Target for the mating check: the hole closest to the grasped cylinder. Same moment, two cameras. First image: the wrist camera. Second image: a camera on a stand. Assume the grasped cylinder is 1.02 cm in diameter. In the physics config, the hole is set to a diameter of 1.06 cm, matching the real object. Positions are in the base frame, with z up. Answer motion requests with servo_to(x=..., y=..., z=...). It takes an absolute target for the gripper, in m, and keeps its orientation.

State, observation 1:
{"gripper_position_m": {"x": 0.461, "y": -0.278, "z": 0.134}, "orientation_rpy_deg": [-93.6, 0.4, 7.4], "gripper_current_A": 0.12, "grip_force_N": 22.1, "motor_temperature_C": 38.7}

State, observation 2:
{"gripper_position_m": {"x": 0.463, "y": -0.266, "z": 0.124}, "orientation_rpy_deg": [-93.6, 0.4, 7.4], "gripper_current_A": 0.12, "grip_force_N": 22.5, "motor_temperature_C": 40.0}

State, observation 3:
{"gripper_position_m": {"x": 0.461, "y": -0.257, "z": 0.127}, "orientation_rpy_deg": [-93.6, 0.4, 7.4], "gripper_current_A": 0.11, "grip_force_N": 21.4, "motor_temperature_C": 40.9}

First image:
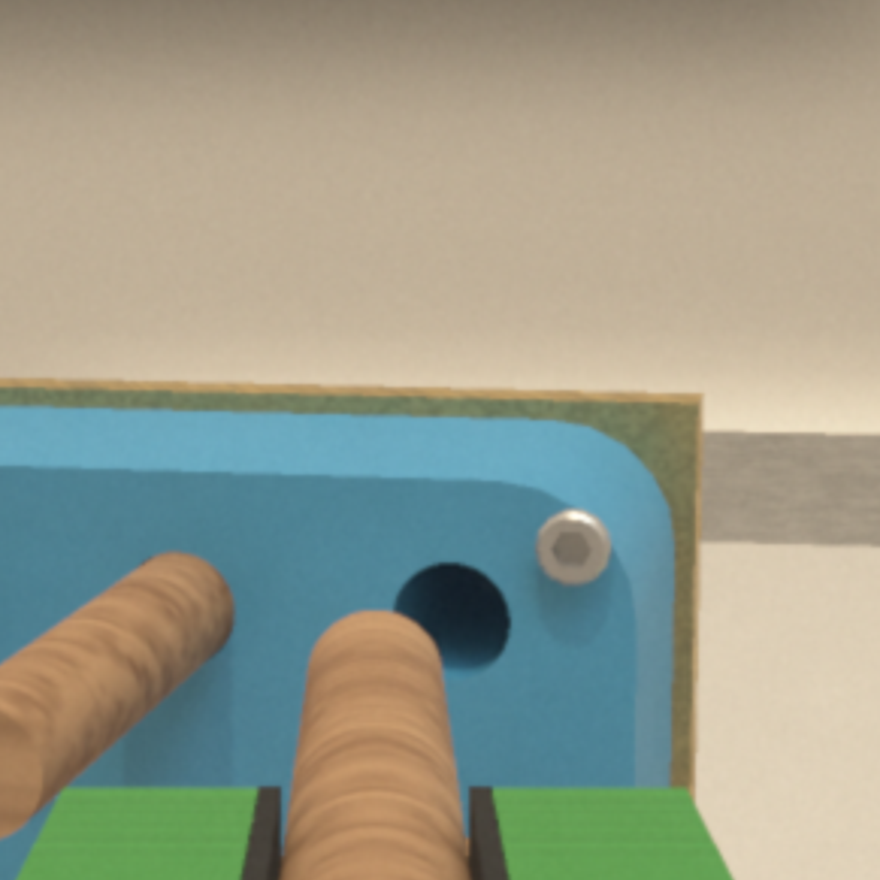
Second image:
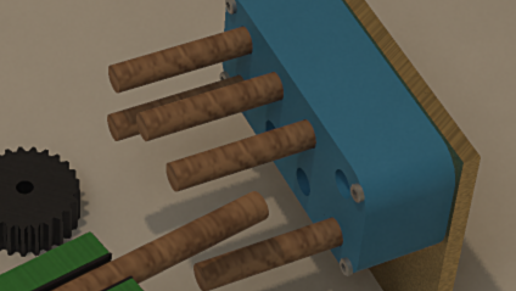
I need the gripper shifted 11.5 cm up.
servo_to(x=0.461, y=-0.257, z=0.242)

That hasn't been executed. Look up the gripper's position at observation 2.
{"x": 0.463, "y": -0.266, "z": 0.124}
